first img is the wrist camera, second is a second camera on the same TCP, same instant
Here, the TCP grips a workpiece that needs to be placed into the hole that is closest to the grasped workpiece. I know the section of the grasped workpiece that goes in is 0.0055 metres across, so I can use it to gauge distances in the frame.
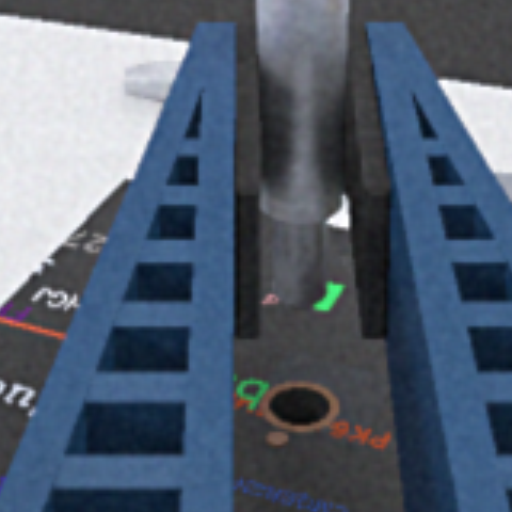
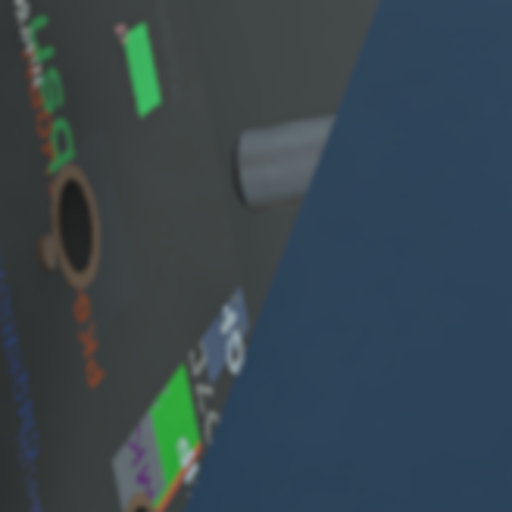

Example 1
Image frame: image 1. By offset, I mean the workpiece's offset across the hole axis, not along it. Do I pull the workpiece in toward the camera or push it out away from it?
Pull it in toward the camera, 2.4 mm.

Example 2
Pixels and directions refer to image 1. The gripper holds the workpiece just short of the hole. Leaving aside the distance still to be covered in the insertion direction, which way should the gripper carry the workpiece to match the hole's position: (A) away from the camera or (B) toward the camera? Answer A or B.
B

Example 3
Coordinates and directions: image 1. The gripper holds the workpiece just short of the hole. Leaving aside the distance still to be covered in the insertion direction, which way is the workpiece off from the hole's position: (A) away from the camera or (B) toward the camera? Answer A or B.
A
